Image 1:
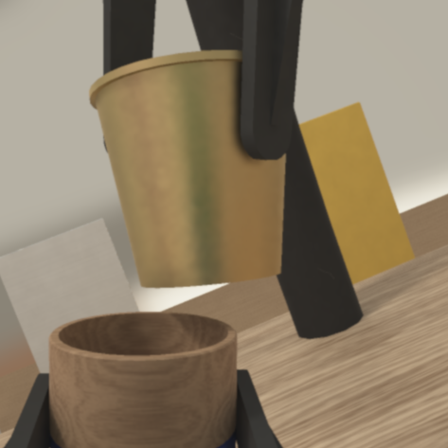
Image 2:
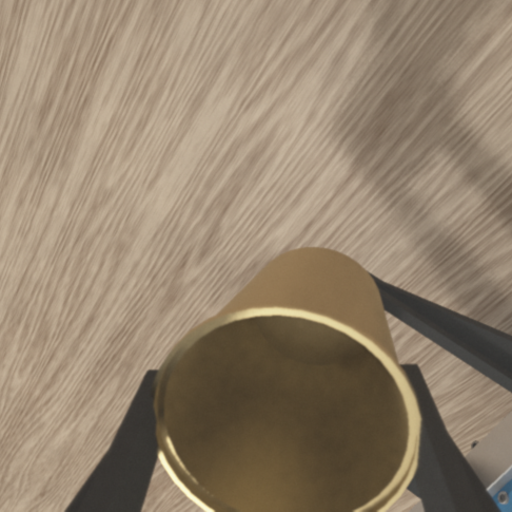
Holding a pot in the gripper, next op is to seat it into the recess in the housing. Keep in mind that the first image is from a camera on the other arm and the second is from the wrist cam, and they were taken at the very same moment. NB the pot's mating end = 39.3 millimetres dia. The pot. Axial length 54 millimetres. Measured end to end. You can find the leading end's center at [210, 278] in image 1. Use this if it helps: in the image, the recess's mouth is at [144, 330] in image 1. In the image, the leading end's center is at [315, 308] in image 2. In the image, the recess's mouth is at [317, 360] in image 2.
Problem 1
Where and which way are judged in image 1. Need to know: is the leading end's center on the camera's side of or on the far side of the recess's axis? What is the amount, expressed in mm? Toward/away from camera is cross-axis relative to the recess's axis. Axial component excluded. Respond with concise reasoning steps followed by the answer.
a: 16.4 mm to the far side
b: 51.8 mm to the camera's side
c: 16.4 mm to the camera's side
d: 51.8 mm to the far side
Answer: Image 1: leading end at [210, 278], recess at [144, 330]
Image 2: leading end at [315, 308], recess at [317, 360]
Let g be the gap along the axis, d the offset away from image 1's camera, and s the offset to the right in image 1
s ≈ 17.4 mm
In image 1 it looks 14.2 mm out along the axis: 0.97 g + 0.24 d - 0.02 s = 14.2
In image 2 it looks -0.5 mm across the axis (right is positive): -0.74 d + 0.67 s = -0.5
Solving: g = 10.9 mm, d = 16.4 mm
Answer: a

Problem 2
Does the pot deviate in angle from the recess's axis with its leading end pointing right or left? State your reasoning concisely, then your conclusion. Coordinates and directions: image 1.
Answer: Leading end at [210, 278]
50 mm back along its center line: [192, 102]
If it were straight, that would be at [211, 98]
The difference has a component of 18.8 px left
At about 3.58 px/mm, that's 18.8 / 3.58 = 5.3 mm
Its back end leans asin(5.3 / 50) = 6° that way, so its leading end points right
Answer: right

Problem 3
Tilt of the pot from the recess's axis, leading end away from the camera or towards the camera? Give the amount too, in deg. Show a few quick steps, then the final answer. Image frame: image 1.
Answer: Leading end at [210, 278]
50 mm back along its center line: [192, 102]
If it were straight, that would be at [211, 98]
The difference has a component of 2.6 px away from the camera
At about 0.72 px/mm, that's 2.6 / 0.72 = 3.6 mm
Its back end leans asin(3.6 / 50) = 4° that way, so its leading end points towards the camera
Answer: 4° towards
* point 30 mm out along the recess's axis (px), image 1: [144, 210]
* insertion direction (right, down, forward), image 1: [-0.01, 1.00, 0.06]
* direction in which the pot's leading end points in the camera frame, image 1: [0.10, 0.99, -0.01]
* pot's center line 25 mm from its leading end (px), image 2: [303, 355]
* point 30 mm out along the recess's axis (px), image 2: [317, 418]
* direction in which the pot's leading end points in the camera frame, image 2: [0.09, -0.31, 0.95]
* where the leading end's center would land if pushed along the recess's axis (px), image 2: [315, 293]
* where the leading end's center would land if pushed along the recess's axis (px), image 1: [210, 316]
